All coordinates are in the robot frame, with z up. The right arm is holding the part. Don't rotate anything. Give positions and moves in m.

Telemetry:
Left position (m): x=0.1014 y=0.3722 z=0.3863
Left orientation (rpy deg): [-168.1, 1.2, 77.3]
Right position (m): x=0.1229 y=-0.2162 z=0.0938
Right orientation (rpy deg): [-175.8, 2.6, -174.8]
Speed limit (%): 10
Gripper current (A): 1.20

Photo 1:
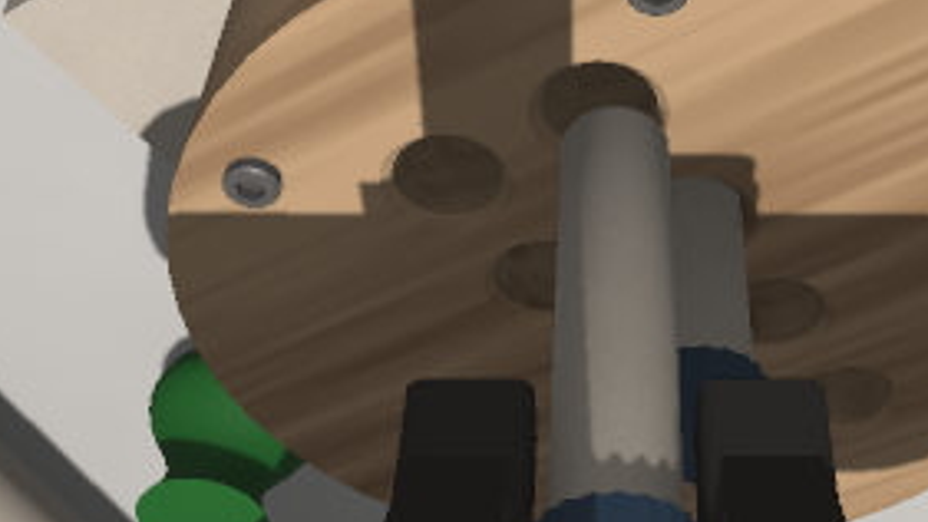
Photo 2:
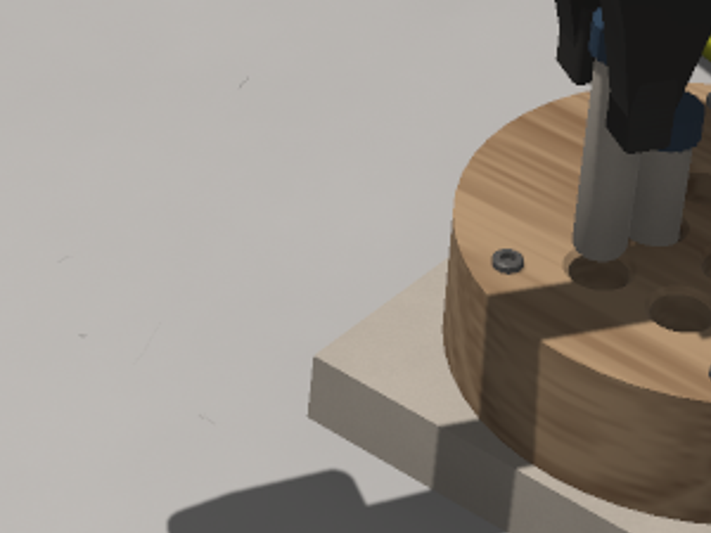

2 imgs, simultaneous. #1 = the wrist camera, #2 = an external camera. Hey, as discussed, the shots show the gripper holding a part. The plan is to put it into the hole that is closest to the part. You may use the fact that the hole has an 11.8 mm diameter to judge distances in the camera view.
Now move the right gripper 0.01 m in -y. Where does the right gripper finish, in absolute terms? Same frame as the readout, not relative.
x=0.1229 y=-0.2262 z=0.0938
